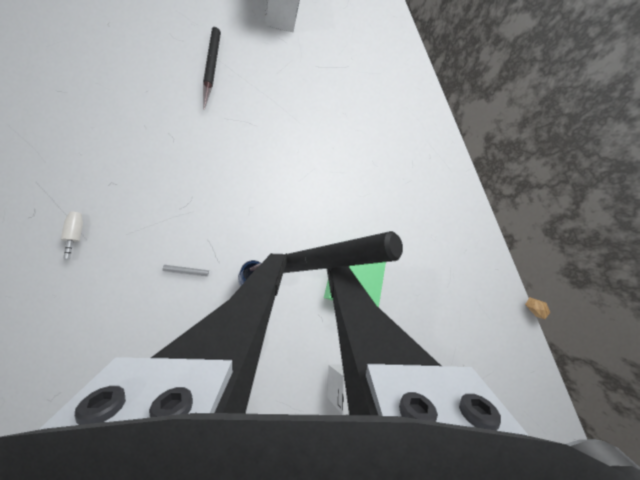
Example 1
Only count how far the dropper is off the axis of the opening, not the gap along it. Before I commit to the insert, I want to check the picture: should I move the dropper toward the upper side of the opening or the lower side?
Move it toward the lower side in the picture.
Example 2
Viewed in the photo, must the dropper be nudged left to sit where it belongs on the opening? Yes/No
No
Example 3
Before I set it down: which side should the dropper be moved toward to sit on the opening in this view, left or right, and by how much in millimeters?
Right, 1.4 millimeters
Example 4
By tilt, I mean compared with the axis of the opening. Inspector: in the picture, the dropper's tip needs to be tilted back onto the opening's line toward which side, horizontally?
Right
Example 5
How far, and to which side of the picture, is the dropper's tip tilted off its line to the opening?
23° to the left
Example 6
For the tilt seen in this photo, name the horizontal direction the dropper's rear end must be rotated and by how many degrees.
Left, 23°
